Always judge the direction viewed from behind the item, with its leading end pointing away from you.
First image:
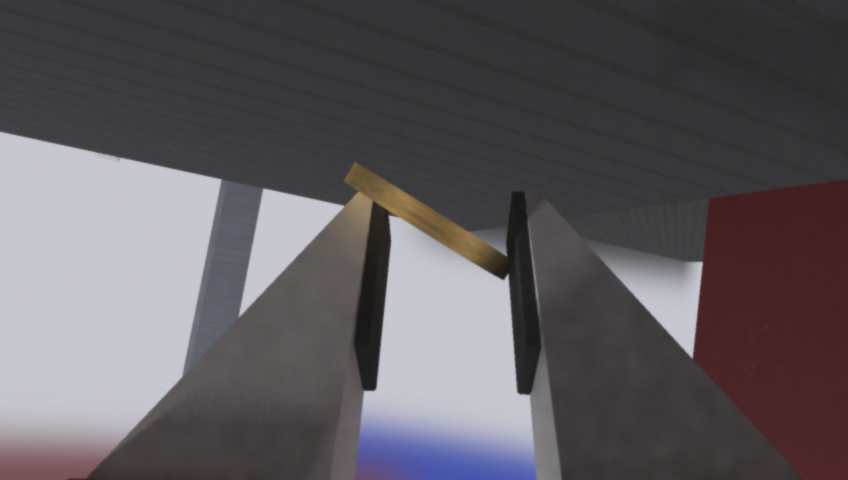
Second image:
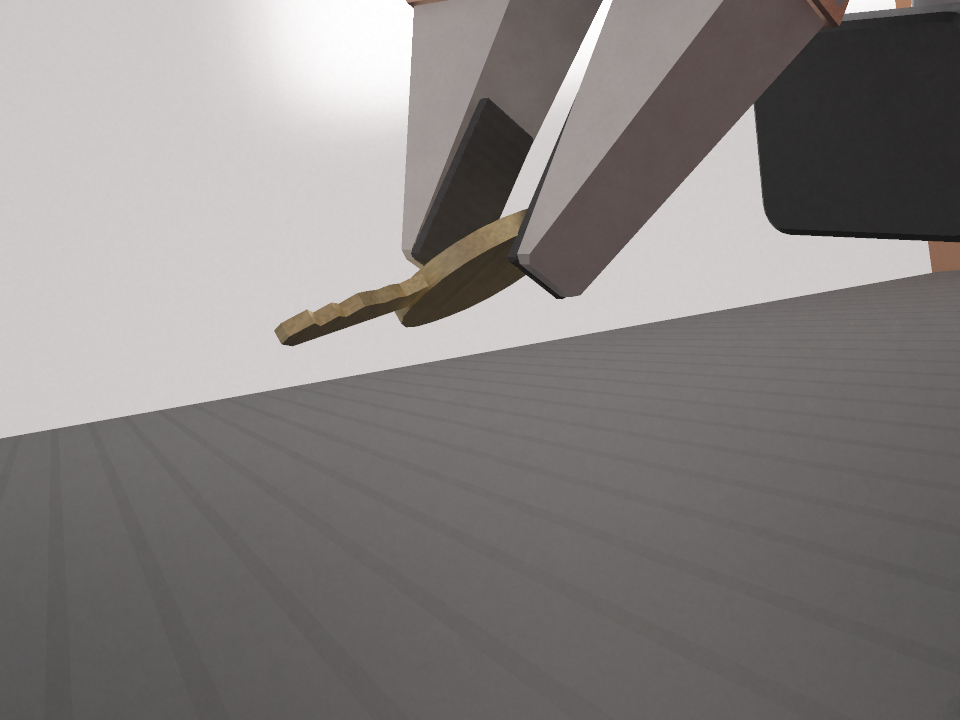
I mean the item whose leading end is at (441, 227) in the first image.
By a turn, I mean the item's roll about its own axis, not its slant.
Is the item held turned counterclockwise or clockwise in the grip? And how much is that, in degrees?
clockwise, 31 degrees
